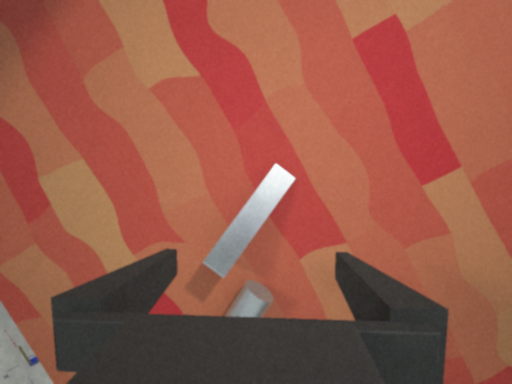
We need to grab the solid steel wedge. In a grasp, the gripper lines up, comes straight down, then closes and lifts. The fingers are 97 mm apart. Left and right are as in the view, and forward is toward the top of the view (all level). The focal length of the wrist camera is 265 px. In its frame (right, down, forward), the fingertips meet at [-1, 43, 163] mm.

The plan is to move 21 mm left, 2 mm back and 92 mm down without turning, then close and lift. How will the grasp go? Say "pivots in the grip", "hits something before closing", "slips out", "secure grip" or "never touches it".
secure grip
